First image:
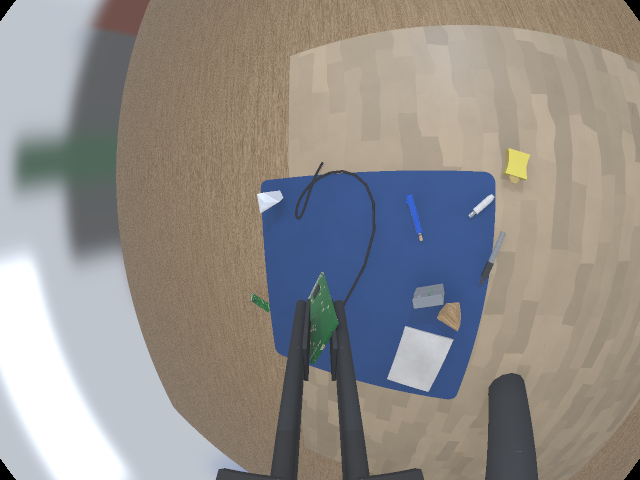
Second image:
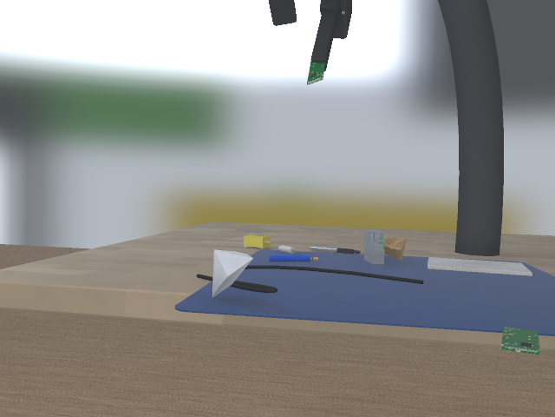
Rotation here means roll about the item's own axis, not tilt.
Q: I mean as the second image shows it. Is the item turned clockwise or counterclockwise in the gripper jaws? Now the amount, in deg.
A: counterclockwise, 25 deg

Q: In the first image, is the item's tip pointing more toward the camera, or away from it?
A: away
